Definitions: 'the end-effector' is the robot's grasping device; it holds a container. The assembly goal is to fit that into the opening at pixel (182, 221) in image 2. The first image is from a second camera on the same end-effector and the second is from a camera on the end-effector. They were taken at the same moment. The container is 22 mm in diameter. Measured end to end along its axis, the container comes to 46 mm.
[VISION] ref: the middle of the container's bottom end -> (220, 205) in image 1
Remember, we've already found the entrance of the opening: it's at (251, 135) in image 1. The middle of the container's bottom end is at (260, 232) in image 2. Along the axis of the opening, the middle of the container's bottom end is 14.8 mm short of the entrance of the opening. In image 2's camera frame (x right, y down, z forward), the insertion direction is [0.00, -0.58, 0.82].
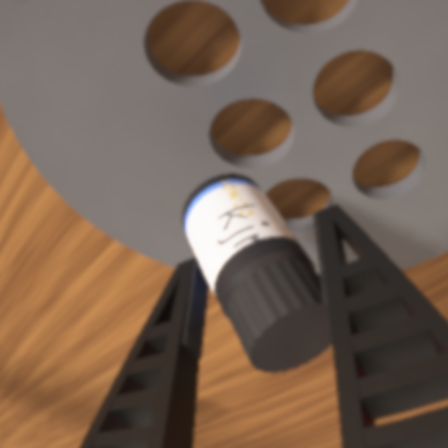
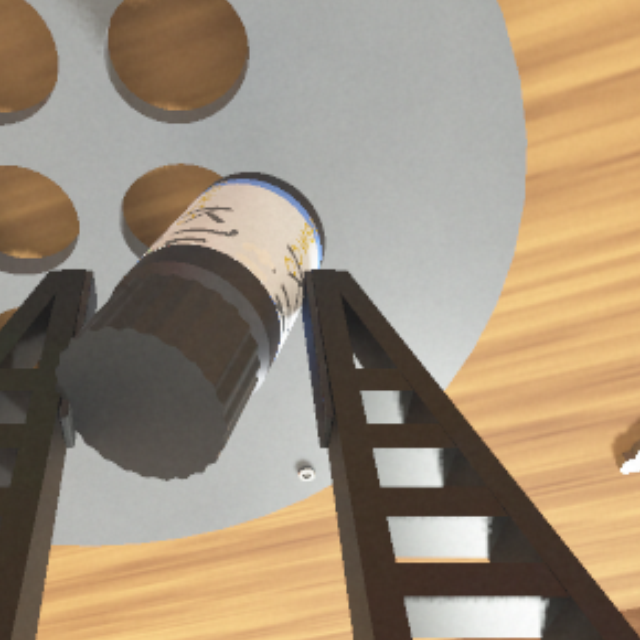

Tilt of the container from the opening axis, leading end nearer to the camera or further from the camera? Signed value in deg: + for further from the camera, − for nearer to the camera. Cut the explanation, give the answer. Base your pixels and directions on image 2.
5
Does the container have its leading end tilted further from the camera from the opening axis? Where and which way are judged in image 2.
Yes
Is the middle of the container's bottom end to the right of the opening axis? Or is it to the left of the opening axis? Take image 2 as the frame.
Right
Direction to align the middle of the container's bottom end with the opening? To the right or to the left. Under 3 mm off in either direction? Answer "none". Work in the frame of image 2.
Left
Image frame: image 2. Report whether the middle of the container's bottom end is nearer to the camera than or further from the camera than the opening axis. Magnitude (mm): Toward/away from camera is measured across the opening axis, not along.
6.2 mm nearer
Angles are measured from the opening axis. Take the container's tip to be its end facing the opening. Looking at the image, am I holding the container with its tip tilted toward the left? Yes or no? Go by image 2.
No
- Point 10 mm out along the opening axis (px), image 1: (253, 157)
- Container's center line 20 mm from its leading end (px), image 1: (249, 254)
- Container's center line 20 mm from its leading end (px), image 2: (218, 292)
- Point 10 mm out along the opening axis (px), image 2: (180, 251)
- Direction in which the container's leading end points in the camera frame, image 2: [0.35, -0.48, 0.81]
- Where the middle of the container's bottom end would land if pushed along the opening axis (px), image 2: (255, 189)
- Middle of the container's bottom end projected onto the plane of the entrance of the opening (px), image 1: (221, 170)
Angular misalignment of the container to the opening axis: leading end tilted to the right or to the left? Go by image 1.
Left
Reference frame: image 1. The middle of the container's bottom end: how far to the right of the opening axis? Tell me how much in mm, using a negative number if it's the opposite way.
-8.4
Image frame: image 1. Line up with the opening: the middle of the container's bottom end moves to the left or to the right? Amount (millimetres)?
8.4 mm right
